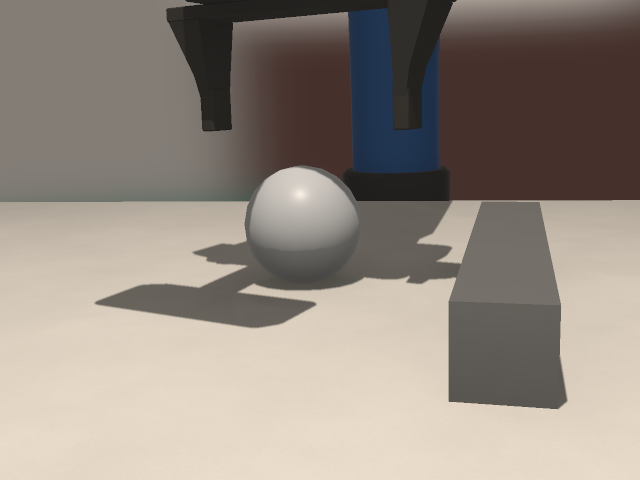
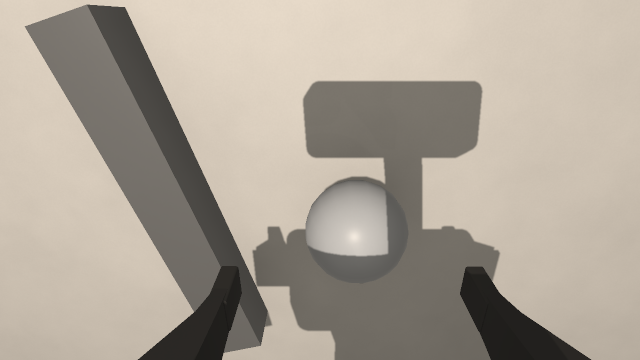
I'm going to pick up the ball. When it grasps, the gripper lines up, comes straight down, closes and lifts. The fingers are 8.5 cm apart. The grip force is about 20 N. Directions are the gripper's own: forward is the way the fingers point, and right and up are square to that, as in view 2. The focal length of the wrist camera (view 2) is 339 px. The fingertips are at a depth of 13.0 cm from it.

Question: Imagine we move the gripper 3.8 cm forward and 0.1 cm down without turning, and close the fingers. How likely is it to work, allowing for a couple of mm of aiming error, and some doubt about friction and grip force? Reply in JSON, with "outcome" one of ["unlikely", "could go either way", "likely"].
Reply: {"outcome": "likely"}

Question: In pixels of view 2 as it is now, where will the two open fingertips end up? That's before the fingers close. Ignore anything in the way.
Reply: (257, 227) and (431, 227)

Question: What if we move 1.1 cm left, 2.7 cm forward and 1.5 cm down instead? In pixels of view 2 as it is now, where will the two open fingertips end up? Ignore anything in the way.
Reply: (233, 265) and (412, 266)

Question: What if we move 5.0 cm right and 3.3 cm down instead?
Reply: (365, 341) and (566, 342)

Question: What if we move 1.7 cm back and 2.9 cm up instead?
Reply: (218, 244) and (498, 244)

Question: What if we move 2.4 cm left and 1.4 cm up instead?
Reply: (170, 250) and (401, 250)
